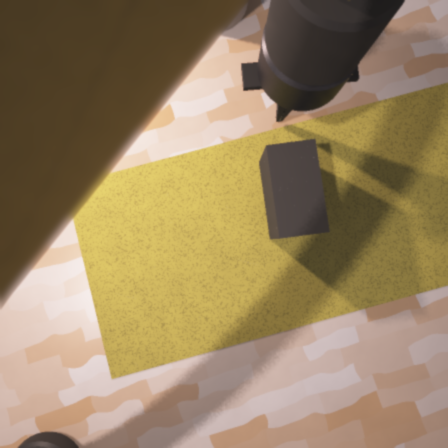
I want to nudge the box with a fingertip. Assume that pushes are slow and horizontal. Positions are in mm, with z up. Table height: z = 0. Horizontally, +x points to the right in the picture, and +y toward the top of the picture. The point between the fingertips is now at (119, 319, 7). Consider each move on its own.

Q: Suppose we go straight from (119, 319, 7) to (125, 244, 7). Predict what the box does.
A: It slides along with almost no turn.

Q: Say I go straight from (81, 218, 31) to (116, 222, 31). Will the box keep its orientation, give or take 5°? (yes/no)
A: yes

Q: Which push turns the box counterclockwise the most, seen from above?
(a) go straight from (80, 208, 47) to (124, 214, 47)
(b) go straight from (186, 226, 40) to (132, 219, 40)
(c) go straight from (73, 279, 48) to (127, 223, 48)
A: (a)
